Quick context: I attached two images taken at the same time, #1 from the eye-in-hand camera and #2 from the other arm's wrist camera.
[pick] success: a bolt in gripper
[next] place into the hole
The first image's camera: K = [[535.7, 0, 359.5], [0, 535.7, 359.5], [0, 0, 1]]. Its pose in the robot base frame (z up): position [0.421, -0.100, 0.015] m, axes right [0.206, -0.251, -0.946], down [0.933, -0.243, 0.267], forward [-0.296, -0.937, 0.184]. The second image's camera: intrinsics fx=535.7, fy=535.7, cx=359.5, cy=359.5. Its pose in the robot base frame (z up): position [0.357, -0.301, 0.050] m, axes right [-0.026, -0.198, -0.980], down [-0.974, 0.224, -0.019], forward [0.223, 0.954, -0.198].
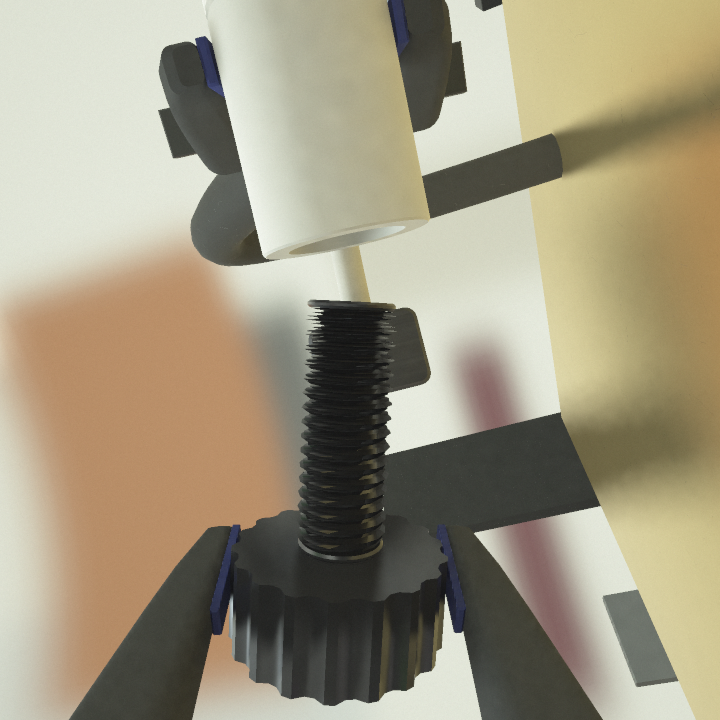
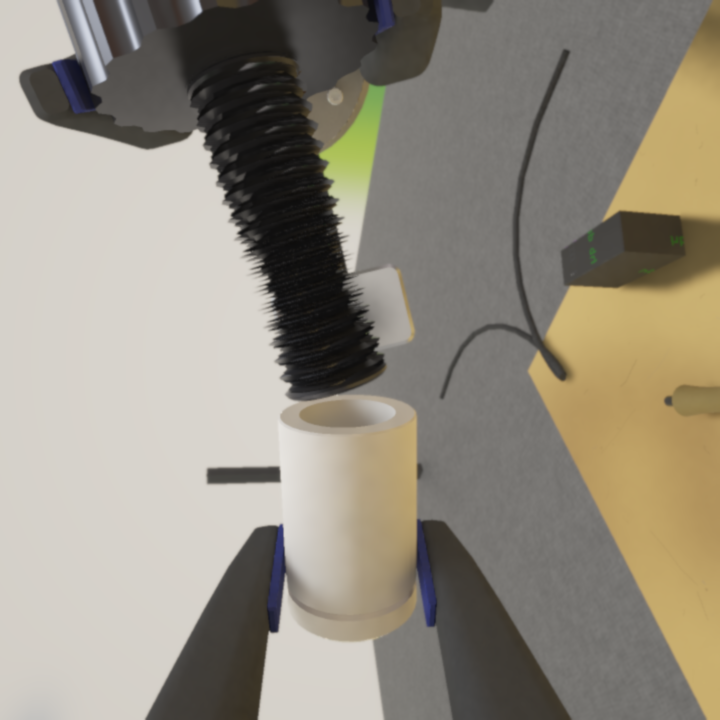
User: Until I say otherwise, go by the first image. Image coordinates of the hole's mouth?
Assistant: (347, 240)
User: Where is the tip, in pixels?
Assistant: (351, 301)
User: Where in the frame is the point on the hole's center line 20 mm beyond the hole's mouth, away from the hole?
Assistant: (370, 348)
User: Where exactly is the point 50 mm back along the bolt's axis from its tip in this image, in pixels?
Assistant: (341, 525)
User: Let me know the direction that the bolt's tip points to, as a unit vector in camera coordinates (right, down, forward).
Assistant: [0.05, -0.99, -0.10]
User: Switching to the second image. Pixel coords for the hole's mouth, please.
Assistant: (347, 412)
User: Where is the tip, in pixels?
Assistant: (337, 383)
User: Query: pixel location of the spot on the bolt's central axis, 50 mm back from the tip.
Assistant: (251, 105)
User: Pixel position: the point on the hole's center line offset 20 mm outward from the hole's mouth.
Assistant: (345, 322)
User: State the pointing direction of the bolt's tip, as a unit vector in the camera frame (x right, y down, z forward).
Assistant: [0.28, 0.94, 0.17]
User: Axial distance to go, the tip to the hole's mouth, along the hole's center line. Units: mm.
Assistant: 11.0 mm
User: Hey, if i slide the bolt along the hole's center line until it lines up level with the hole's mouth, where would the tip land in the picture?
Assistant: (339, 440)
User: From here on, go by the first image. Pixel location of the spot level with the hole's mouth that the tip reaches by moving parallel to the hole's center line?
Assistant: (340, 250)
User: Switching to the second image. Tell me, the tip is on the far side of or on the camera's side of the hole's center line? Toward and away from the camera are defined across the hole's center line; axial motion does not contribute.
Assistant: camera's side
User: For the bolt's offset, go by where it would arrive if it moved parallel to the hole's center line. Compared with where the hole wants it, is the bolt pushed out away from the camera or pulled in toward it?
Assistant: Pulled in
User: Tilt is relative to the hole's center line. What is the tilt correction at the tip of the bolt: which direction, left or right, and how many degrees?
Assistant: Left, 15.3°
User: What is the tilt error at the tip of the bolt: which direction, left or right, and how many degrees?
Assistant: Right, 15.3°
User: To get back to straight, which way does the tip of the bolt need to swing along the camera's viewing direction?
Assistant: Away from the camera
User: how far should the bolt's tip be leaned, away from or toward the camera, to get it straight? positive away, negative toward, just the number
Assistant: +1.6°
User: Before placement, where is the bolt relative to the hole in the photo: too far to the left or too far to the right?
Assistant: It's too far to the left.
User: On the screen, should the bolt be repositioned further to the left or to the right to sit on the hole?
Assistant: It should be repositioned further to the right.
